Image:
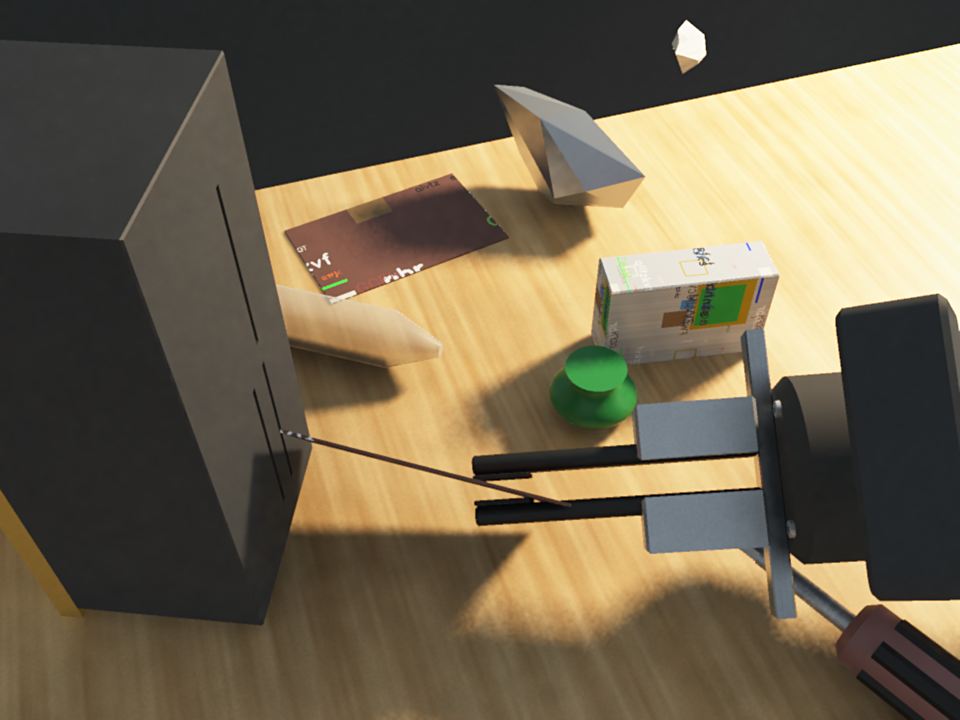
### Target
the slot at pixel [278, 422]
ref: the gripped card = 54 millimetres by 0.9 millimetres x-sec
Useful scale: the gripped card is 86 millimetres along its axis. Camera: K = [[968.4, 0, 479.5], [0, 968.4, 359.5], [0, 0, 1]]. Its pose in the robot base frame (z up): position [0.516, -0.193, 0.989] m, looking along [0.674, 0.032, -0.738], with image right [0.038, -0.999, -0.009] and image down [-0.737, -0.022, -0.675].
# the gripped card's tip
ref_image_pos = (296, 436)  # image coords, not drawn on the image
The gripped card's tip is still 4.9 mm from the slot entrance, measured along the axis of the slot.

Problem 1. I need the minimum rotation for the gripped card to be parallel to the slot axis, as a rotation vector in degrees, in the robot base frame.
[-9, 1, 6]

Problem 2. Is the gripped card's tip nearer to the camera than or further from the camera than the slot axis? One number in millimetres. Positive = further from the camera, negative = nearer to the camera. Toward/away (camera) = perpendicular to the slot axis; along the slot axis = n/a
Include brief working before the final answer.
Tip at (296, 436), slot at (278, 422)
Gap along the axis ≈ 4.9 mm
Pushed straight in, it lands at (281, 435)
Its miss has a component of 4.4 px further from the camera
Scale that way ≈ 0.88 px/mm
Offset = 4.4 / 0.88 = 5.0 mm
=> 5.0

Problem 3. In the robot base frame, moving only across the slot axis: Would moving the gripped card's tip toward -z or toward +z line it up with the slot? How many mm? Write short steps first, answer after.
Move toward the bottom of the picture ≈ -3.8 mm, along [-0.79, 0.05, -0.61]
Move further from the camera ≈ -4.9 mm, along [0.60, -0.04, -0.80]
z: -3.8 × -0.61 + -4.9 × -0.8 = 6.2 mm
=> +z, 6.2 mm

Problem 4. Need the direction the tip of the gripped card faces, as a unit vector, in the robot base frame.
[0.16, 0.97, 0.15]

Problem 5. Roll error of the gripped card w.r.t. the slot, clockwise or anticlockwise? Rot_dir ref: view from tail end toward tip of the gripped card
anticlockwise

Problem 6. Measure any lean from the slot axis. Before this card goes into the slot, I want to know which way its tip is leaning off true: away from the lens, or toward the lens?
Toward the lens

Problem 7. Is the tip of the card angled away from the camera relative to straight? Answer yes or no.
no

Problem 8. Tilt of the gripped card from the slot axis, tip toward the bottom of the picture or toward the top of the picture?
up

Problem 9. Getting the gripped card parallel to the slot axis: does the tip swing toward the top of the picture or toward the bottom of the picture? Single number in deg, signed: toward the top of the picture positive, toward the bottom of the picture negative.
-10
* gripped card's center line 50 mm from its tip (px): (450, 475)
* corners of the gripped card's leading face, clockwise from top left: (281, 429), (310, 439), (310, 442), (280, 432)
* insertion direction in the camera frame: [-0.99, -0.07, 0.08]
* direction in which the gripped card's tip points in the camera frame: [-0.97, -0.24, 0.03]
